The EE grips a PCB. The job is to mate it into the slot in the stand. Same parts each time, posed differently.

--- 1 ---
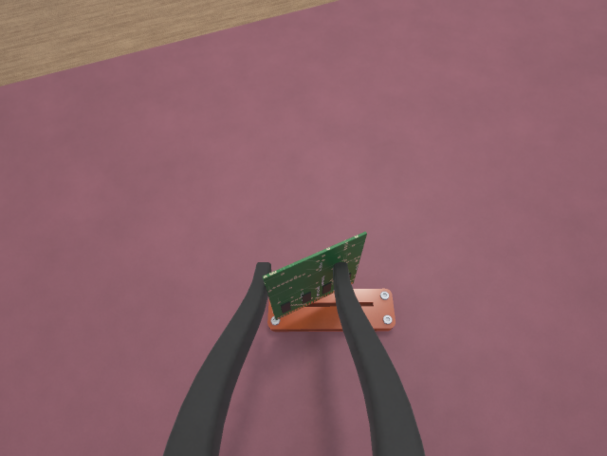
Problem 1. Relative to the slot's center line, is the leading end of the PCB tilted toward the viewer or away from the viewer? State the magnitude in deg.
toward, 3°

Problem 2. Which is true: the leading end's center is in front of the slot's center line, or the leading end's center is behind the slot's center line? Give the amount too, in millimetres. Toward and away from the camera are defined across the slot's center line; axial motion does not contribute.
in front, 1 mm

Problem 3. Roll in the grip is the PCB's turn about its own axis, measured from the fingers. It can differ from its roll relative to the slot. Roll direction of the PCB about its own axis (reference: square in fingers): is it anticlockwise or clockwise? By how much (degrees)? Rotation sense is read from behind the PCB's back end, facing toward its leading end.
anticlockwise, 26°
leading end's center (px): (315, 300)
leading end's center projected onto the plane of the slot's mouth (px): (315, 306)
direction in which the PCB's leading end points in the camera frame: [0.00, 0.55, 0.84]

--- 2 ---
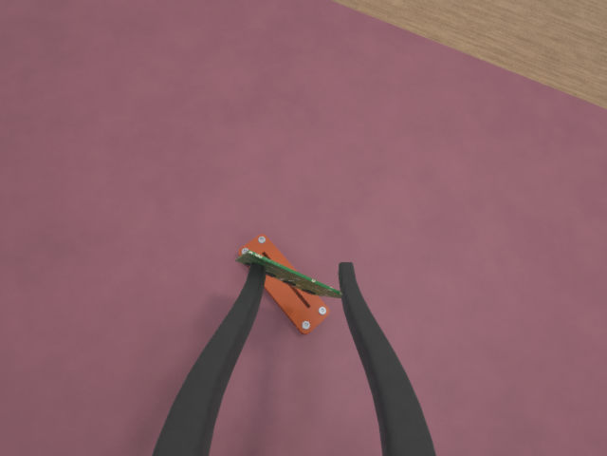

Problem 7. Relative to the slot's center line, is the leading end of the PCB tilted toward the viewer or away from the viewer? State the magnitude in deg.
away, 16°

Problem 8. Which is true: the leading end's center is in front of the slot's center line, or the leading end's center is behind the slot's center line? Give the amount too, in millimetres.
in front, 10 mm

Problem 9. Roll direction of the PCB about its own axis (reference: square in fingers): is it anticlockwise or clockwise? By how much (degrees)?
clockwise, 23°
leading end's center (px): (274, 277)
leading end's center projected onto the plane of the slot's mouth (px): (274, 291)
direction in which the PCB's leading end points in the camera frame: [-0.31, 0.16, 0.94]

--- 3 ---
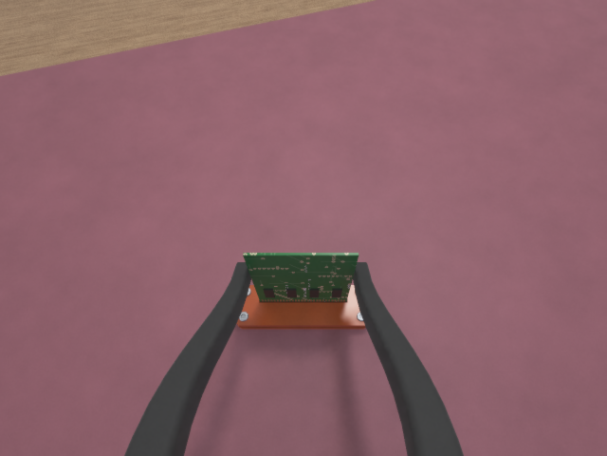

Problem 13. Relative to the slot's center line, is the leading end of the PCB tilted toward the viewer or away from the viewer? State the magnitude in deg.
0°

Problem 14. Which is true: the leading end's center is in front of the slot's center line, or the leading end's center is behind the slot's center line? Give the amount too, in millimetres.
0 mm

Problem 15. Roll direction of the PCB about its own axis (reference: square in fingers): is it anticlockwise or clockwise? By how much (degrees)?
0°
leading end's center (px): (303, 300)
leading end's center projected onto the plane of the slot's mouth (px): (303, 300)
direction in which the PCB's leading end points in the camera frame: [0.00, 0.55, 0.84]

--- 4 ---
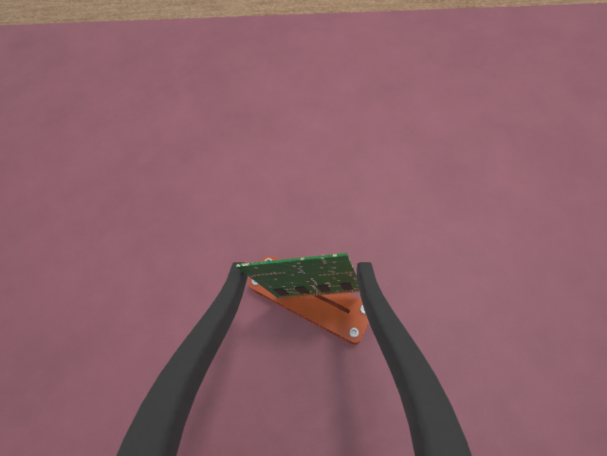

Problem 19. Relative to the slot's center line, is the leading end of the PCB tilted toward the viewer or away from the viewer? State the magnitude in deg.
away, 2°

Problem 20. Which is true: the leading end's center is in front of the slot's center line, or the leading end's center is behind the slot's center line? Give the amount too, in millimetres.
in front, 4 mm

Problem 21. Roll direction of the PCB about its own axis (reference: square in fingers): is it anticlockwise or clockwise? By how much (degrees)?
anticlockwise, 1°
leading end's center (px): (318, 294)
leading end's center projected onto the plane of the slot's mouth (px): (319, 296)
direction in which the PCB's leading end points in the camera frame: [0.24, 0.44, 0.86]

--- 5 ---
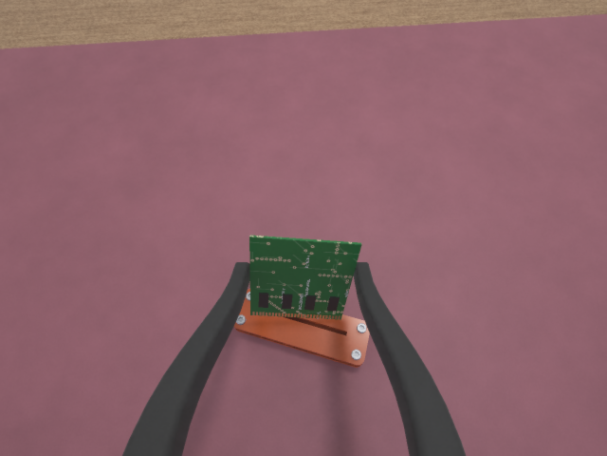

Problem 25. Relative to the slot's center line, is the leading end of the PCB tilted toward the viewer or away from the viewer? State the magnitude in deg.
toward, 17°

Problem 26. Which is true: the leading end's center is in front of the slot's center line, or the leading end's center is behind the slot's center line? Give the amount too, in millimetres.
behind, 1 mm

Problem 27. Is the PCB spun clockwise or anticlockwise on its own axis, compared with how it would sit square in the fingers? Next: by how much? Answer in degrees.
anticlockwise, 1°
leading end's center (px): (296, 316)
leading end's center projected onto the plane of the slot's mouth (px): (296, 319)
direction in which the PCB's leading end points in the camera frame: [-0.11, 0.77, 0.62]

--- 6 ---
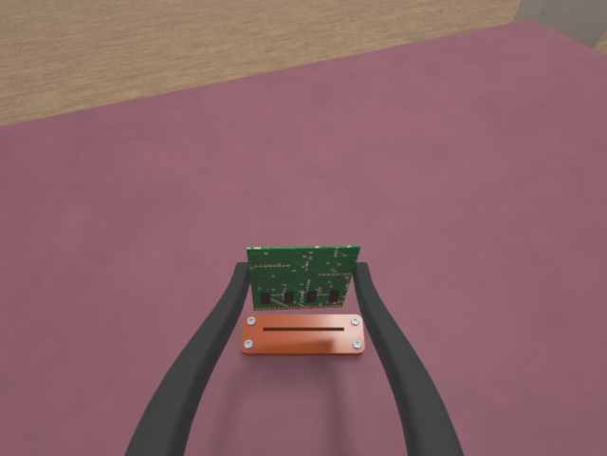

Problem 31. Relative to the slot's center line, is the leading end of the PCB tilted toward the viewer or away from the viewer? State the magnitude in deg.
toward, 3°

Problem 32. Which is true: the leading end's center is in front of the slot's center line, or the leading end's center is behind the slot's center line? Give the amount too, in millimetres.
behind, 3 mm

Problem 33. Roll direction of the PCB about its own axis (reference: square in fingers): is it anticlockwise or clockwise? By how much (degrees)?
anticlockwise, 5°
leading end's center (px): (298, 308)
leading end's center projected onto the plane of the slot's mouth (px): (299, 325)
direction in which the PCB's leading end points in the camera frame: [-0.07, 0.66, 0.75]
